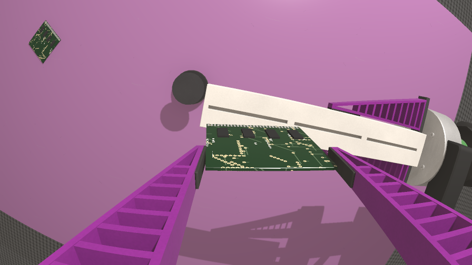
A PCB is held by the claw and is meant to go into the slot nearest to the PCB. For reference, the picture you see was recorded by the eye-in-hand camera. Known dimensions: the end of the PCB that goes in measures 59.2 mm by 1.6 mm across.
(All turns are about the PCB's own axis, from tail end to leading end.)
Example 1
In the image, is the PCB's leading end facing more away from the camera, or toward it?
Away
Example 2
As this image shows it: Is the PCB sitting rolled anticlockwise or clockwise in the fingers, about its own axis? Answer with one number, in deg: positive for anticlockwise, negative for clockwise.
-2.7
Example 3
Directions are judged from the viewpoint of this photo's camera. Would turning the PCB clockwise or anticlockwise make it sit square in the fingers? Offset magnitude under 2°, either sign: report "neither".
Anticlockwise
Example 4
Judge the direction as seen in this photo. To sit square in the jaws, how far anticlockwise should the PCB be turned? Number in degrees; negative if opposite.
2.7
